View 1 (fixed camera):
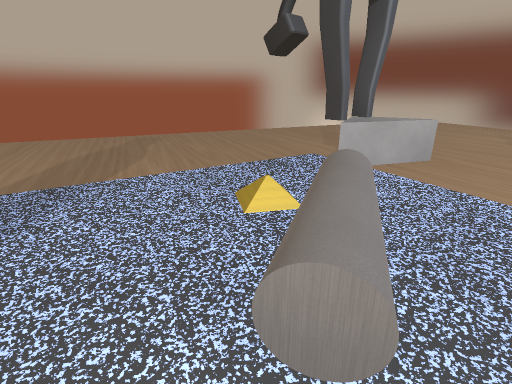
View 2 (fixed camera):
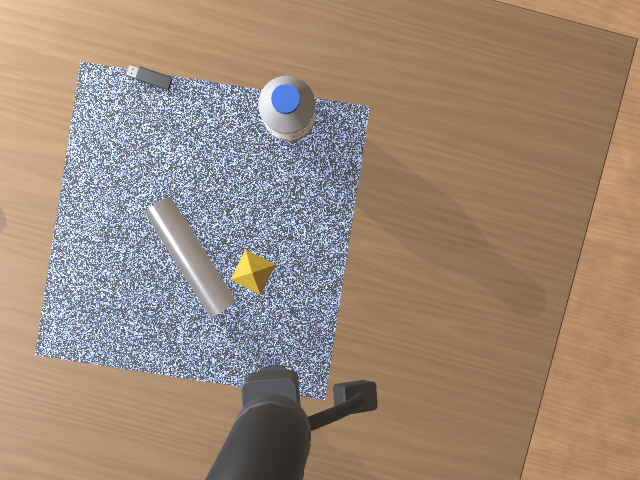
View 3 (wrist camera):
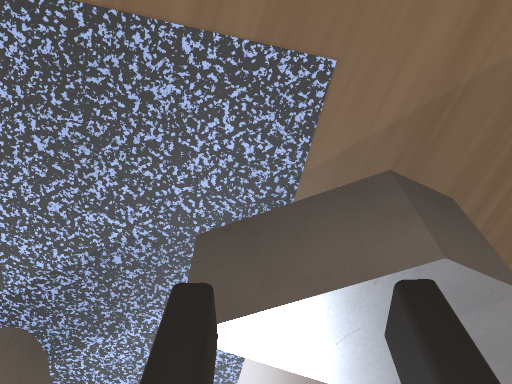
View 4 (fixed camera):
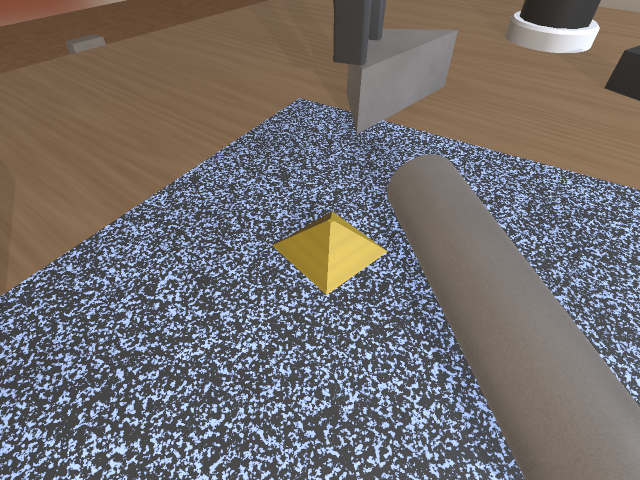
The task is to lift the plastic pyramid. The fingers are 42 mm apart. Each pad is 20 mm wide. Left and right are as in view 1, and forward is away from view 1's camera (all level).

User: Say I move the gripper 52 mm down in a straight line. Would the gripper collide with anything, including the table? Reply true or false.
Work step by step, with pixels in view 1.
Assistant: Path of the gripper's tip: [349, 118] to [344, 166]
Height above the table: 47 mm to -5 mm
After 3 mm, a finger hits the trapezoidal solid steel block at [351, 118].
Answer: true
